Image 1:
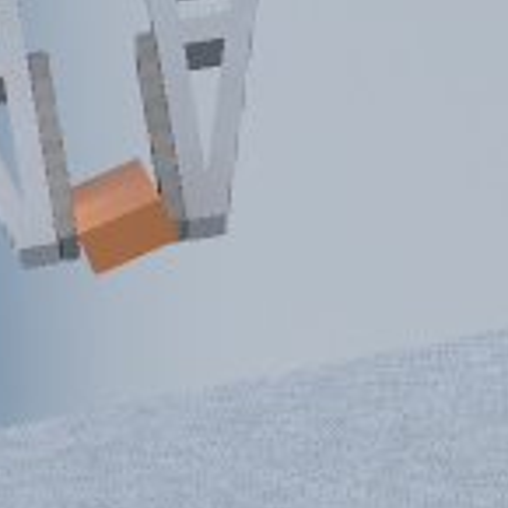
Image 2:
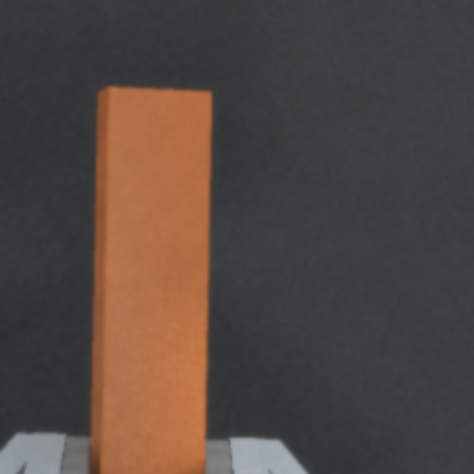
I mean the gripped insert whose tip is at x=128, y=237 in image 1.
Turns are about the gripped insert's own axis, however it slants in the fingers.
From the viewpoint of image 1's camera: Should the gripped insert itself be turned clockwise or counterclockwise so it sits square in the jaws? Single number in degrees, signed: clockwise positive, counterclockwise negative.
14
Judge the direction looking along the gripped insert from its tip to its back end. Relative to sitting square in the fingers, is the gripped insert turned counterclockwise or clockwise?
counterclockwise
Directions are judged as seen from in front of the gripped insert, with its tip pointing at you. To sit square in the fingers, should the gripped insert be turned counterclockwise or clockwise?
clockwise
